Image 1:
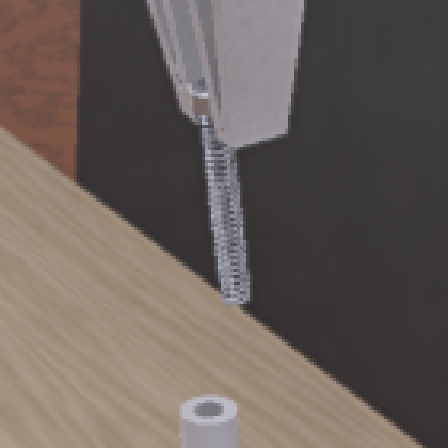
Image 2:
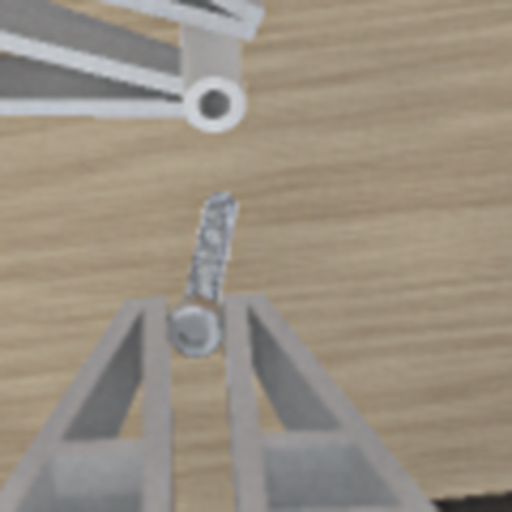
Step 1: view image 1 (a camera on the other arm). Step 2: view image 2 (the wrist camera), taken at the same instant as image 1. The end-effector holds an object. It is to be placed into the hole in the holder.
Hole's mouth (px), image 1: (208, 409)
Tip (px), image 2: (221, 205)
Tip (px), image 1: (236, 297)
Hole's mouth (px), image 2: (214, 104)
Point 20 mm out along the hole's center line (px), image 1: (201, 237)
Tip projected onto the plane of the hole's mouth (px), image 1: (239, 401)
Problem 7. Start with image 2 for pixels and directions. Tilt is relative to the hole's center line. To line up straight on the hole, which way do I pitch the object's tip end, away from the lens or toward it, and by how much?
Toward the lens, 7°
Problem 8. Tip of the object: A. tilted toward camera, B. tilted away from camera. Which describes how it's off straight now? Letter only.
B
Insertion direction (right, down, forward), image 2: [0.00, -0.50, 0.87]
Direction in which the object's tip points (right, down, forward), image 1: [0.12, 0.78, 0.61]
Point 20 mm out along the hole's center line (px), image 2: (222, 215)
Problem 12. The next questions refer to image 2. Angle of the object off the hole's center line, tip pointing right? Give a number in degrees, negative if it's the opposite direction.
7
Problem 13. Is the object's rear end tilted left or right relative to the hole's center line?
Left
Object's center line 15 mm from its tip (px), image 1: (222, 173)
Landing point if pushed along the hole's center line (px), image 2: (216, 137)
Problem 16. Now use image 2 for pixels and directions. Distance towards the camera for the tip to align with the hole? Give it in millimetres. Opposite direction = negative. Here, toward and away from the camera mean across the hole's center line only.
3.7
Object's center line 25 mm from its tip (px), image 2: (194, 334)
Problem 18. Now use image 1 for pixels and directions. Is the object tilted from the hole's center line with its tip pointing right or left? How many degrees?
Right, 4 degrees
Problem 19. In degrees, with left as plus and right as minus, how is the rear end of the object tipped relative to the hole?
+4°
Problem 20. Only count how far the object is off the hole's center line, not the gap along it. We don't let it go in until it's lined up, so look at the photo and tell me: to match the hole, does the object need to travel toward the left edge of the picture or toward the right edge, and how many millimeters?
Toward the left edge, 3.3 mm
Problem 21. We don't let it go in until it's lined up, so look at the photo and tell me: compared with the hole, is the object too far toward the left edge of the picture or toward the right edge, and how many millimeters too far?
Toward the right edge, 3.3 mm
